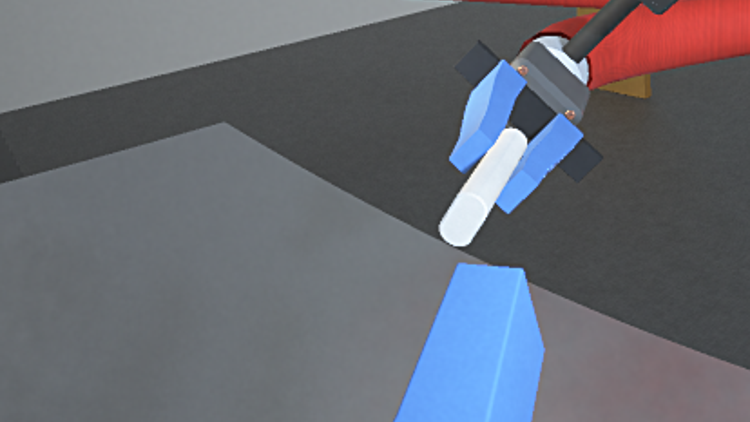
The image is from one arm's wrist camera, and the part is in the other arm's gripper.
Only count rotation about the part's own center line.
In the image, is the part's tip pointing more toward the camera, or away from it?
Toward
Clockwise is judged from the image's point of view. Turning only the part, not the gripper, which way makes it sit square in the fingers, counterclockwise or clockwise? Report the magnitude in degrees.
Clockwise, 11°
